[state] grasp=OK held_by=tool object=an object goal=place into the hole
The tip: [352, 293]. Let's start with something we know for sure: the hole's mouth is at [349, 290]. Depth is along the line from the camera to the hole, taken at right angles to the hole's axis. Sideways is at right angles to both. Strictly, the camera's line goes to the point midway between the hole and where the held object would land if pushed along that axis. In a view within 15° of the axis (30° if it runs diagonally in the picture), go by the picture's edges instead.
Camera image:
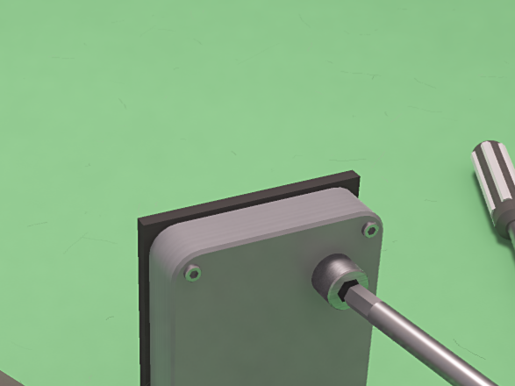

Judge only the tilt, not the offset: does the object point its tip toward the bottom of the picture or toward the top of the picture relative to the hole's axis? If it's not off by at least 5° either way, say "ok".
Down
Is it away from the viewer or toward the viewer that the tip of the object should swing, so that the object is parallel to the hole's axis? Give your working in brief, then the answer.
Tip at [352, 293]
30 mm back along its center line: [430, 352]
If it were straight, that would be at [415, 356]
The difference has a component of 8.3 px away from the viewer
At about 2.59 px/mm, that's 8.3 / 2.59 = 3.2 mm
Its back end leans asin(3.2 / 30) = 6° that way, so its tip points toward the viewer
Answer: Away
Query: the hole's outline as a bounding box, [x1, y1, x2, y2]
[337, 279, 360, 301]
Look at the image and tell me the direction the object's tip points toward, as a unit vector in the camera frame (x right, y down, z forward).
[-0.54, -0.45, 0.72]
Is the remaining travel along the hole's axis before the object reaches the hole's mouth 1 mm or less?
Yes
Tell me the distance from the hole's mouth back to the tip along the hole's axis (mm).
0.6 mm
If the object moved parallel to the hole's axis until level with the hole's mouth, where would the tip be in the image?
[351, 292]
